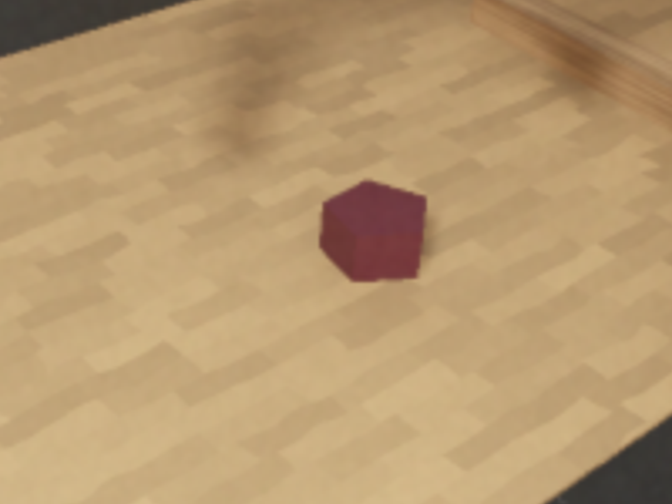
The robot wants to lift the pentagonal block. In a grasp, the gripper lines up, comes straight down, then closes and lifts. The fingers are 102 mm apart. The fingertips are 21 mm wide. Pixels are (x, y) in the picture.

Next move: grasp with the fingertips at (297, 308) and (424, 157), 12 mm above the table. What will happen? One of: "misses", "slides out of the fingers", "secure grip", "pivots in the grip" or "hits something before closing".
secure grip
